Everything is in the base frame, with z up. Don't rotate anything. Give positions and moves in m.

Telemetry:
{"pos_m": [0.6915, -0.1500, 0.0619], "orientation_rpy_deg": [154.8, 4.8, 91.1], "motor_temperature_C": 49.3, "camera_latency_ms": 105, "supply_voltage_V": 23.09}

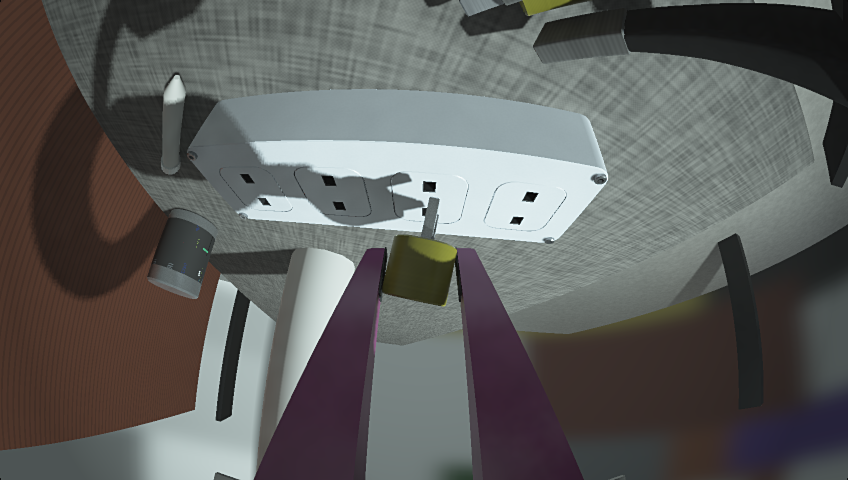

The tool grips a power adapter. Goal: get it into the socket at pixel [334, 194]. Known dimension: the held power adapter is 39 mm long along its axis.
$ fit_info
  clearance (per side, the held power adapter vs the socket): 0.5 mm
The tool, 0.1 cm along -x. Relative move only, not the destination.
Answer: [-0.0010, 0.0000, 0.0000]
